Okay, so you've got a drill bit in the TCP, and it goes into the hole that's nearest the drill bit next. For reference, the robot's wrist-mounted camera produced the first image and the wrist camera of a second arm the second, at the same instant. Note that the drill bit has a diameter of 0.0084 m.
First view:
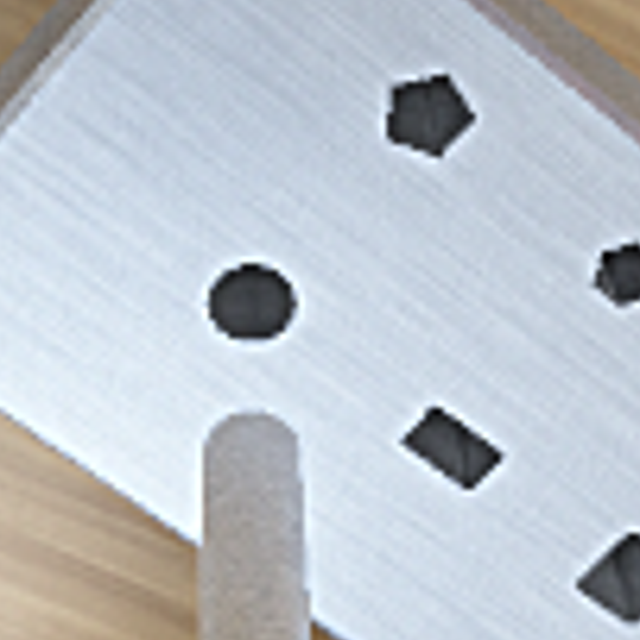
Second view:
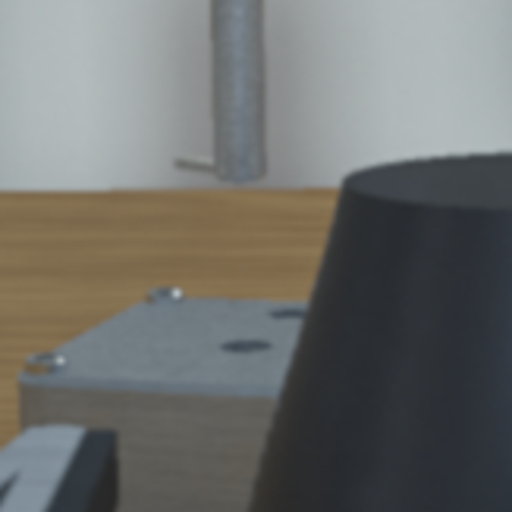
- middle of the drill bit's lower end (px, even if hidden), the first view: (251, 447)
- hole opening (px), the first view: (251, 303)
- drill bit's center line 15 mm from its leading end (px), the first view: (253, 544)
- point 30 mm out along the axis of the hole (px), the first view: (251, 463)
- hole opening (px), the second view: (245, 346)
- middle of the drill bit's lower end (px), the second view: (240, 178)
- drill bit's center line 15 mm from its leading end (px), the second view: (238, 85)
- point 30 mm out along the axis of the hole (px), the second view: (240, 164)
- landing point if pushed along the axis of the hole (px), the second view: (244, 346)
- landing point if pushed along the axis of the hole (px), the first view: (251, 302)
